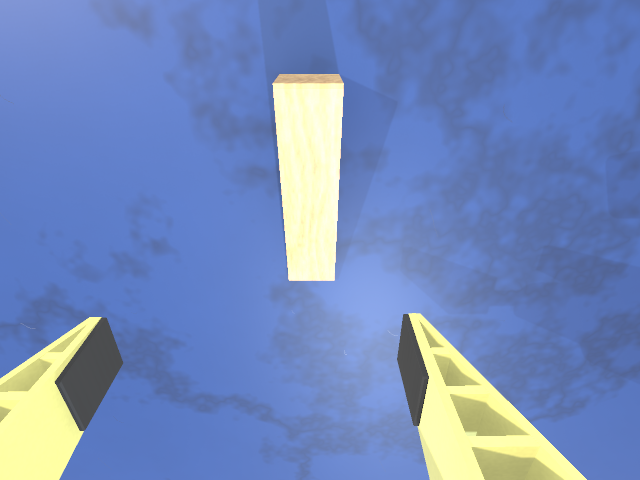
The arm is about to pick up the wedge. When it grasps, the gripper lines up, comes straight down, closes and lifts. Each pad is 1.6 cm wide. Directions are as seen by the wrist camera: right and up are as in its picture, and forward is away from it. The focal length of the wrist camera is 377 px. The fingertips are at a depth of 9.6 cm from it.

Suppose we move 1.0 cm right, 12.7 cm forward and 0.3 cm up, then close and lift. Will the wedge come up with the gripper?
No.

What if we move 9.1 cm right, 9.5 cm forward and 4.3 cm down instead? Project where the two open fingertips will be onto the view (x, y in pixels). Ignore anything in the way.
(398, 374) and (539, 372)

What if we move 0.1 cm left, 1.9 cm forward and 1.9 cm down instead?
(146, 386) and (382, 383)

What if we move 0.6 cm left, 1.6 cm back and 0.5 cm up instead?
(47, 335) and (386, 331)

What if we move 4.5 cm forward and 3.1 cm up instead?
(181, 226) and (374, 224)

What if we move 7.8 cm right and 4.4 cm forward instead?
(390, 308) and (584, 306)

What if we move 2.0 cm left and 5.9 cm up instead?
(35, 106) and (319, 104)

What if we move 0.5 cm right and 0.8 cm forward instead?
(149, 332) and (411, 329)

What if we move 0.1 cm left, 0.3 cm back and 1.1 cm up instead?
(104, 298) and (397, 295)
